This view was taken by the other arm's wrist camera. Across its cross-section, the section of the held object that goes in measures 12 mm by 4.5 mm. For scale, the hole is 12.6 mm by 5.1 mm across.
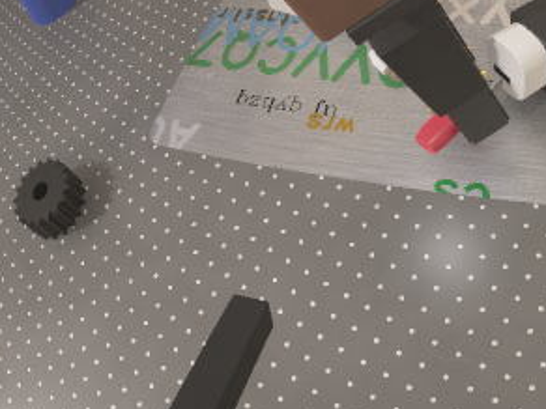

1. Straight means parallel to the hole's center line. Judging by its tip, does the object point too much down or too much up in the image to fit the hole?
up
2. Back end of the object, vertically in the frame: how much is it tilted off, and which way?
12°, down
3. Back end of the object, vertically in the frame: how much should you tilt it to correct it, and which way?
12°, up
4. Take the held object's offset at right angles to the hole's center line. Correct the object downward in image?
Yes
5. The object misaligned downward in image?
No
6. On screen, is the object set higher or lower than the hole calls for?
higher
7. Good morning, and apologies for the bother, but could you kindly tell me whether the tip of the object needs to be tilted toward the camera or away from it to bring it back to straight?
Toward
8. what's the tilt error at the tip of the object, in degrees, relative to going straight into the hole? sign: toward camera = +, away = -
-8°
